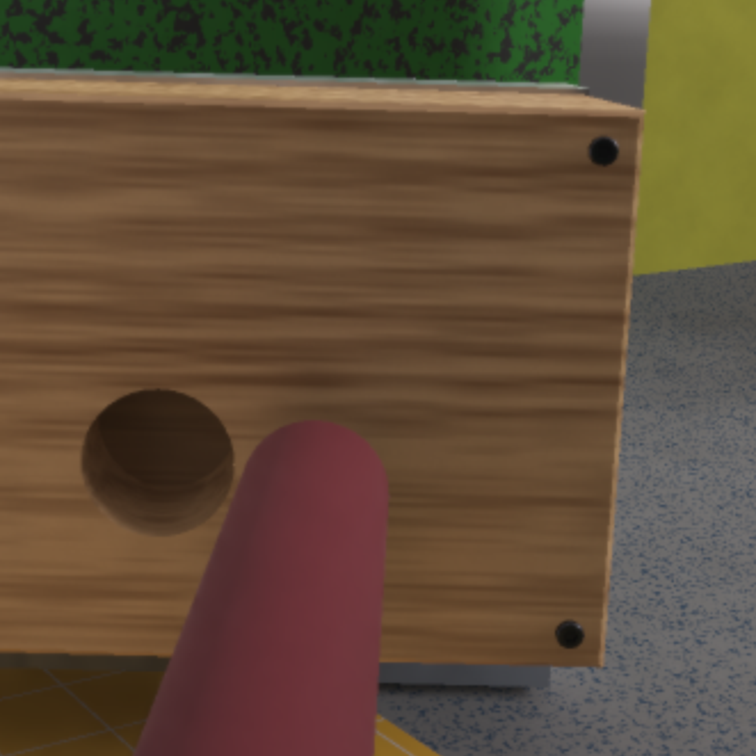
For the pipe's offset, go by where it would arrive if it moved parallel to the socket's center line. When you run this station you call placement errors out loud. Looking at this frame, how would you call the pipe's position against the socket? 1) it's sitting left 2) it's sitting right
2
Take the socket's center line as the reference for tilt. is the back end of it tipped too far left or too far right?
left
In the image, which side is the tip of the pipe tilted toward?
Right
